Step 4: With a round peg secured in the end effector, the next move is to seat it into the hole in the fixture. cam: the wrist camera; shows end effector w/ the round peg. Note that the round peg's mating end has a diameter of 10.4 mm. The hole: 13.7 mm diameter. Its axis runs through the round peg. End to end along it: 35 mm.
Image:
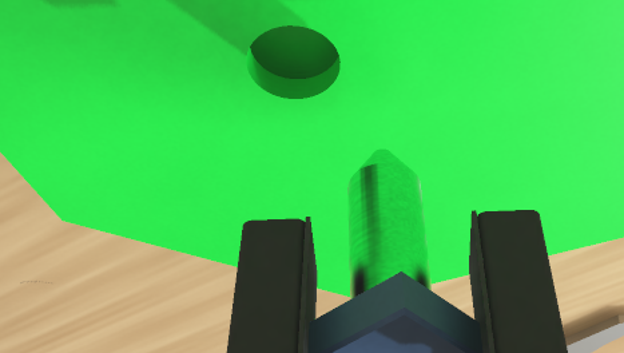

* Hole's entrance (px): (293, 63)
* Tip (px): (382, 155)
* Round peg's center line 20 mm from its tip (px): (389, 267)
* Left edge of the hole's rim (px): (246, 62)
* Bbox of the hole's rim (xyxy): [246, 25, 340, 98]
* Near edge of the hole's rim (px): (292, 25)
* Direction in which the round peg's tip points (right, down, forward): [-0.05, -0.68, 0.73]
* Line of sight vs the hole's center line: 39 degrees
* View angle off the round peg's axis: 47 degrees
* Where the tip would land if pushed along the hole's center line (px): (381, 117)
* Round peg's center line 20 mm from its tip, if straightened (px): (385, 263)
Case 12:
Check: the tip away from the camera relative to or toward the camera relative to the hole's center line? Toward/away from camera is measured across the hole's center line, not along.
Away
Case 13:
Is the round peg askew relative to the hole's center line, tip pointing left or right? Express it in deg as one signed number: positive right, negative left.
-2
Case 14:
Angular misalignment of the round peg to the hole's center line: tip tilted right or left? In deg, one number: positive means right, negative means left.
-2
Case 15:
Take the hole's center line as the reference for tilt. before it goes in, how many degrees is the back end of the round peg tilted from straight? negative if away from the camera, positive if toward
-2°
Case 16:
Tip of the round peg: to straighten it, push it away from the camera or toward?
Away
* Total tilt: 3 degrees
